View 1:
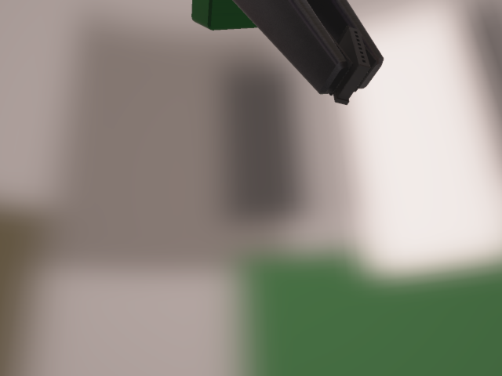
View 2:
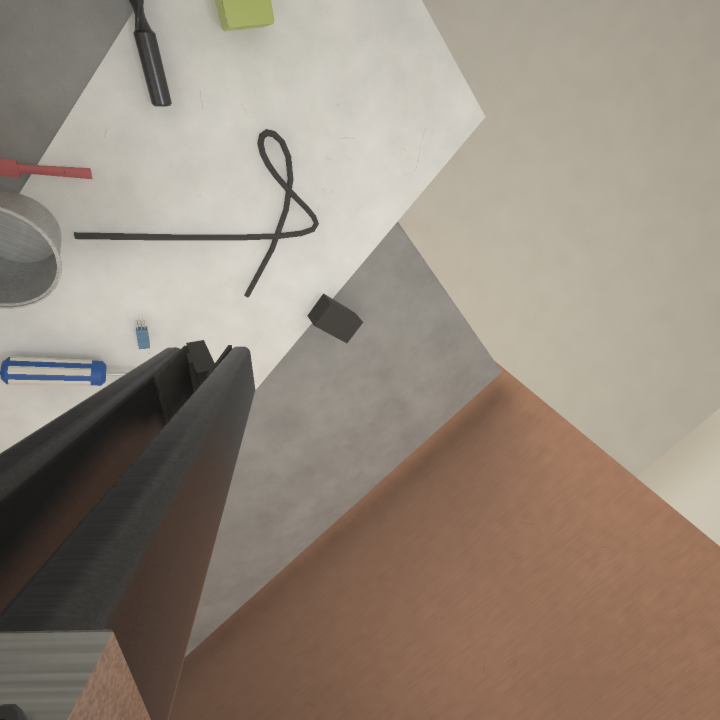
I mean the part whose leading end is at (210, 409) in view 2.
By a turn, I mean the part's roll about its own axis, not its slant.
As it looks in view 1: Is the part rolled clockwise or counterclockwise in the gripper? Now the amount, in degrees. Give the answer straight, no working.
clockwise, 27°
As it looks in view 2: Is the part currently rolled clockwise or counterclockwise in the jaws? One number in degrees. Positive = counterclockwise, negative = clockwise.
27
